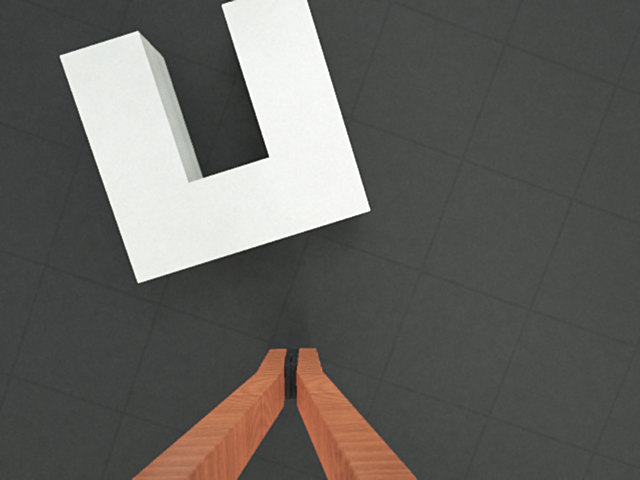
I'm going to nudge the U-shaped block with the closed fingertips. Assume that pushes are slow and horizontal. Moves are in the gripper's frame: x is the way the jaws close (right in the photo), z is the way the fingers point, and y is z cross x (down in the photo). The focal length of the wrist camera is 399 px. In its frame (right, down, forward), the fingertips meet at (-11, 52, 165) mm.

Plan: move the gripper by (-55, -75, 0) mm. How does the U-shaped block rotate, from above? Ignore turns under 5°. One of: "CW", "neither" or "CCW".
CW

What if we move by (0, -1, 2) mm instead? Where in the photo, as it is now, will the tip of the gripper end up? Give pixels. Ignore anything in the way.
(293, 360)

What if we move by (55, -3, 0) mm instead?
(425, 355)

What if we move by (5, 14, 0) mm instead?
(305, 396)
